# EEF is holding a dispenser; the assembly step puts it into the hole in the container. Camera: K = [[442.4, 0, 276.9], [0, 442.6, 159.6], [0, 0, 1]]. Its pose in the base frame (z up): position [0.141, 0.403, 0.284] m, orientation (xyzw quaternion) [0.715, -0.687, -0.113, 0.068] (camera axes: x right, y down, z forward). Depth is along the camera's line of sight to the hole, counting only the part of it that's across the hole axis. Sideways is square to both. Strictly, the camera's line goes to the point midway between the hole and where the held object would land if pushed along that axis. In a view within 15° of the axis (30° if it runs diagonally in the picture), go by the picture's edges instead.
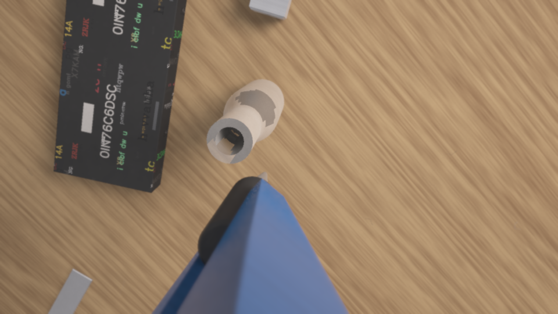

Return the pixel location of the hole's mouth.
[229, 141]
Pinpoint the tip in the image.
[264, 174]
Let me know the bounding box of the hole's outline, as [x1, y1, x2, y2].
[215, 127, 243, 155]
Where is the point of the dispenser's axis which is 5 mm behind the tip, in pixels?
[263, 177]
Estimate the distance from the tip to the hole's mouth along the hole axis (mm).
0 mm
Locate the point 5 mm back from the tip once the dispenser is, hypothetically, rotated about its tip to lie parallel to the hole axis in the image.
[263, 177]
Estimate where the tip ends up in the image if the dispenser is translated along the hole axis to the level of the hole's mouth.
[264, 174]
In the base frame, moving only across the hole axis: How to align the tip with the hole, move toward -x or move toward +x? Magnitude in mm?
+x, 12 mm
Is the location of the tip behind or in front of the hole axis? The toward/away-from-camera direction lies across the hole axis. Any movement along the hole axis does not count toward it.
behind
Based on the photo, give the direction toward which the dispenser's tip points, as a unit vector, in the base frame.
[-0.03, -0.03, -1.00]
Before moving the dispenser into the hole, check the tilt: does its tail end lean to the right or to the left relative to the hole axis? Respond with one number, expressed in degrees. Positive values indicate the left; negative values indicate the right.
+2
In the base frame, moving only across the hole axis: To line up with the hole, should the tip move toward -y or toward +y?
+y
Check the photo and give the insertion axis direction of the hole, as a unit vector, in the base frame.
[0.00, 0.00, -1.00]
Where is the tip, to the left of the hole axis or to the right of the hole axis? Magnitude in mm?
right, 18 mm
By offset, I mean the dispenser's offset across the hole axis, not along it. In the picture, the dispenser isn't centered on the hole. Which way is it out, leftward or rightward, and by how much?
Rightward, 18 mm
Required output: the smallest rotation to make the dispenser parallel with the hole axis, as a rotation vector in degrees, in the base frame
[2, -2, 0]
